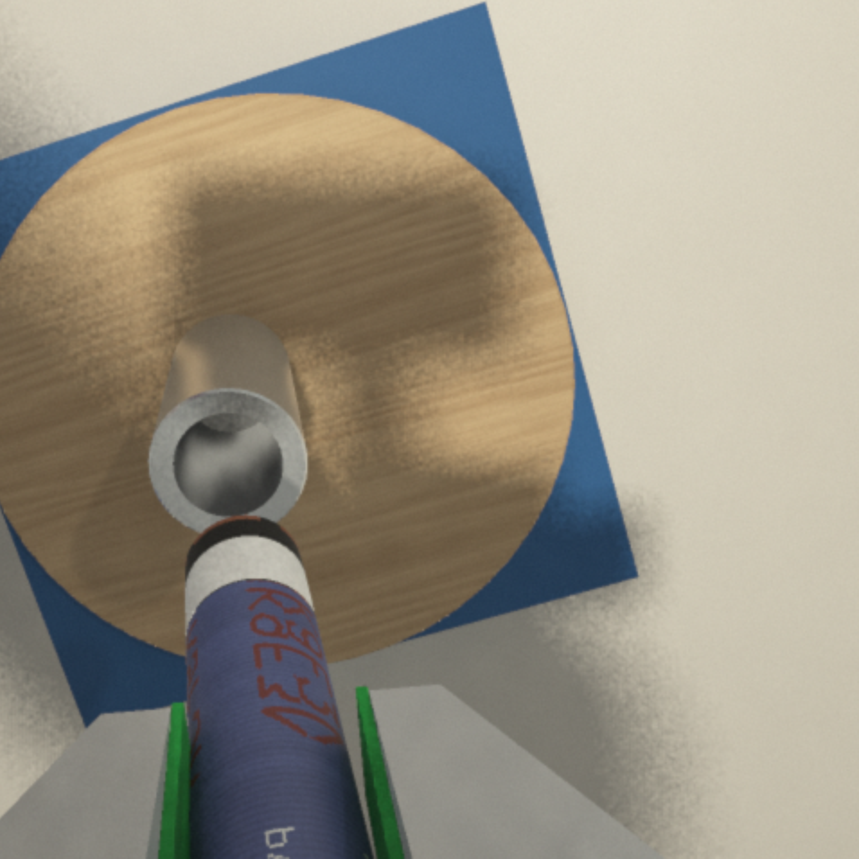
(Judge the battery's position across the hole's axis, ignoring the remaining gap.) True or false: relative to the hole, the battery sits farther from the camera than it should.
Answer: True

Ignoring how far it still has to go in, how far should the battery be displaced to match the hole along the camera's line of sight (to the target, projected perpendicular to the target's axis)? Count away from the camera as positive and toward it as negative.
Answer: -1 mm

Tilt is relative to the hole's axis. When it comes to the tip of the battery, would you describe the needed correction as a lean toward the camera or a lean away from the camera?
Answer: Away

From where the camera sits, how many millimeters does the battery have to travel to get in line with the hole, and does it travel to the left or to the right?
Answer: 2 mm, to the left

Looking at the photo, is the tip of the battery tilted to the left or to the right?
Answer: To the left.

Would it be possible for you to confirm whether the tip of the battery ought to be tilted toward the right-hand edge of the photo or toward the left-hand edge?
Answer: It ought to be tilted toward the right-hand edge.
